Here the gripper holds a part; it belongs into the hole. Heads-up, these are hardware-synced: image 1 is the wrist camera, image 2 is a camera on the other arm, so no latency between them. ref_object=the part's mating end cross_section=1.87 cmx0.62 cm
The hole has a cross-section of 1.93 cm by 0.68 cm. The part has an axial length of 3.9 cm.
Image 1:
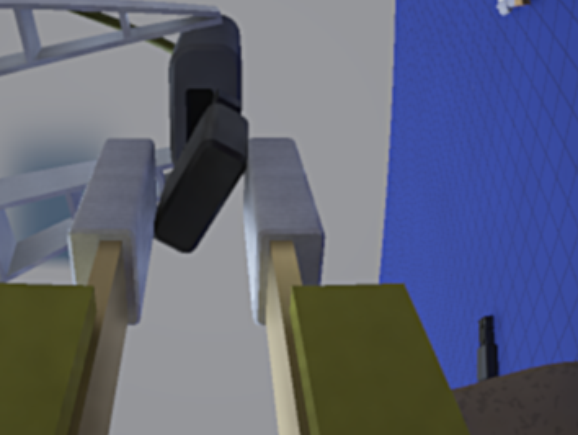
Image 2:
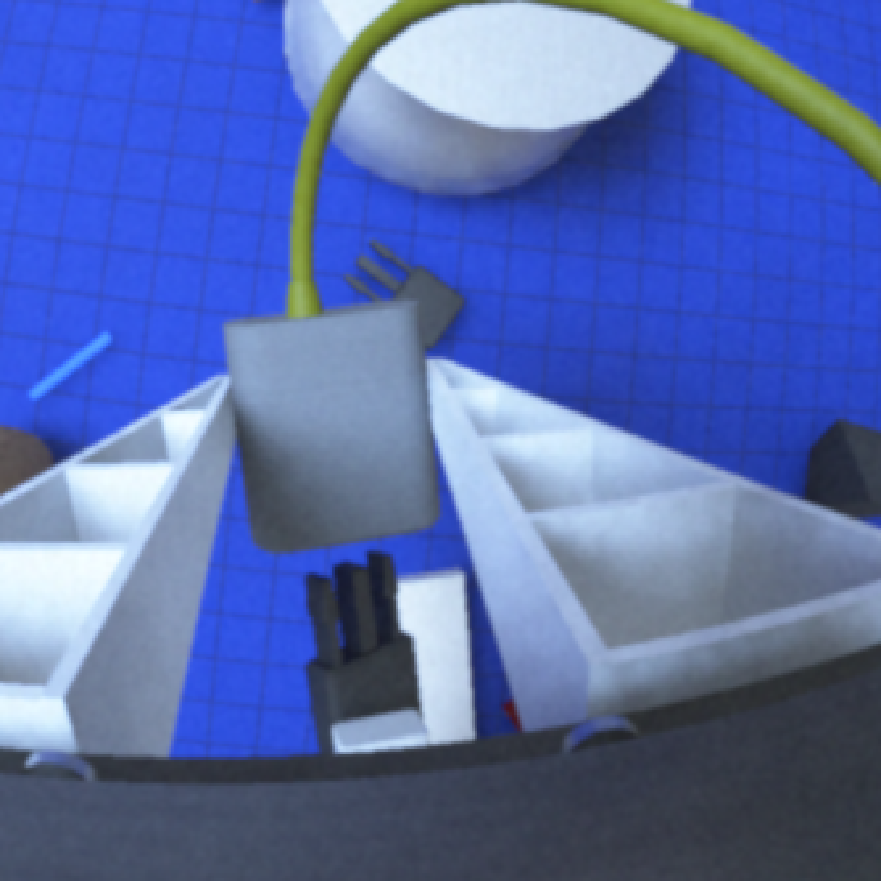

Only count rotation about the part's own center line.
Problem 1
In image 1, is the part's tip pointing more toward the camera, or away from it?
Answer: away
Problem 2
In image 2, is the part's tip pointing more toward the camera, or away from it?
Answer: toward
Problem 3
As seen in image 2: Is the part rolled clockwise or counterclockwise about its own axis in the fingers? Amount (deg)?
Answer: counterclockwise, 29°
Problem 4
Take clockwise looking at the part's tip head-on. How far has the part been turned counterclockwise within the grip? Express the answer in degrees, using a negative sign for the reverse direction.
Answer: 29
